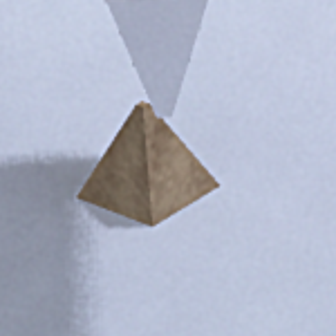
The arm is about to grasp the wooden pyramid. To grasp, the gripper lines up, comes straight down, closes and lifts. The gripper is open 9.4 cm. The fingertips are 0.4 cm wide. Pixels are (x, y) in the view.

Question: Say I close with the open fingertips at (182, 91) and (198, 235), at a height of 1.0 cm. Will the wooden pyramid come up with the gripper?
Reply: No
